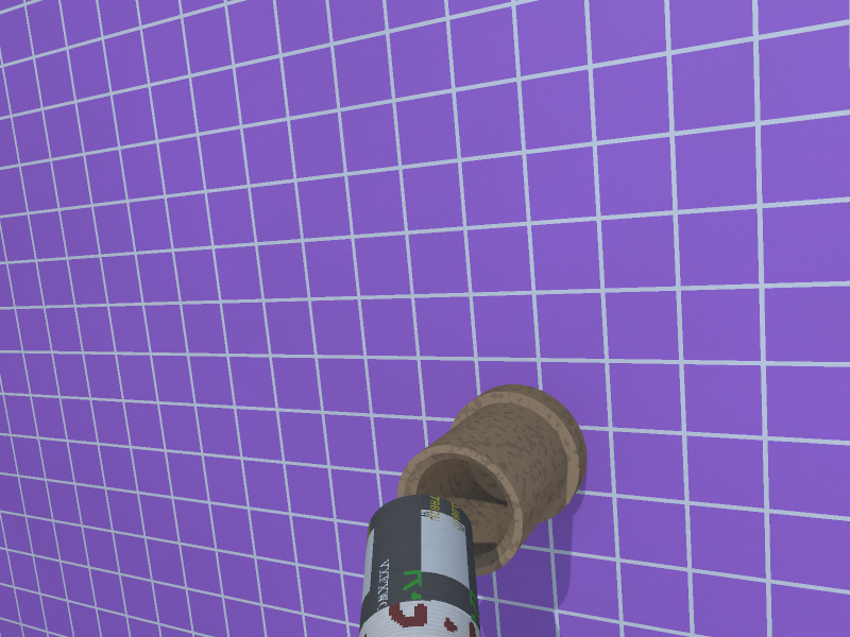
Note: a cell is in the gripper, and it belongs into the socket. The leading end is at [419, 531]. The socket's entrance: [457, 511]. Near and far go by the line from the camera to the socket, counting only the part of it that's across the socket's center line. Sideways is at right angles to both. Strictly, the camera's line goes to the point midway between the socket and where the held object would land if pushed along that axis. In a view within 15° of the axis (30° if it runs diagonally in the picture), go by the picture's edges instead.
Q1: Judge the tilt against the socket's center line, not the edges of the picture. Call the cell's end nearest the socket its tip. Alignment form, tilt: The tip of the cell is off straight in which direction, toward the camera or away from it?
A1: The tip is off straight by 3° away from the camera.
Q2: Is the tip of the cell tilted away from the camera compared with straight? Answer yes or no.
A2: yes
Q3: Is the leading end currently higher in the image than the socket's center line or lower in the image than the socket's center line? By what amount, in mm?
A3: Higher, 1.6 mm
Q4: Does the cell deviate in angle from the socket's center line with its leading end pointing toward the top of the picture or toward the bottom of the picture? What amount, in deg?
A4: Up, 32 deg
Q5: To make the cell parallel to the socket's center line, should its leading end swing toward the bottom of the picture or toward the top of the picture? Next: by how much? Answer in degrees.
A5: Down, 32 deg
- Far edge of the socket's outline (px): [427, 539]
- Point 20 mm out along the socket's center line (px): [392, 574]
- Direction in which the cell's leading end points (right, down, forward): [0.00, -0.50, 0.87]
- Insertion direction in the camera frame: [0.46, -0.18, 0.87]
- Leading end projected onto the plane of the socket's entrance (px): [454, 498]
